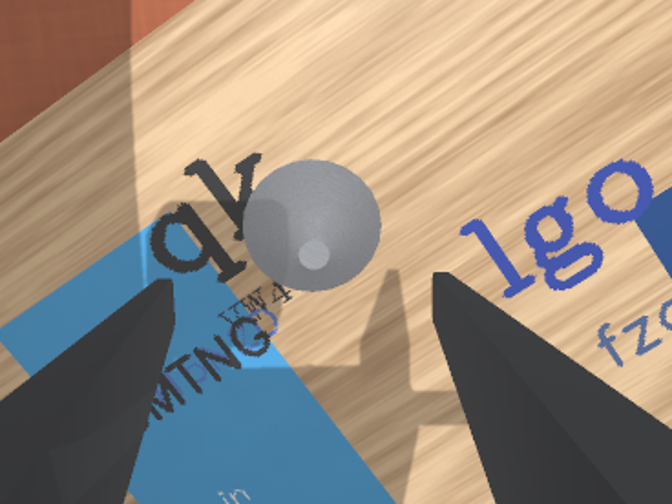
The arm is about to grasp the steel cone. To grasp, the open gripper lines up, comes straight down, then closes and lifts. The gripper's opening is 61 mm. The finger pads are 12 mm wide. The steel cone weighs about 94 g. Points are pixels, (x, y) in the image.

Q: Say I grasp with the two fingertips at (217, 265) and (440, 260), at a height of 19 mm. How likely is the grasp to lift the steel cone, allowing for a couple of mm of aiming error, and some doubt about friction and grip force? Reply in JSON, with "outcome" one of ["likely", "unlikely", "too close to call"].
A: {"outcome": "unlikely"}
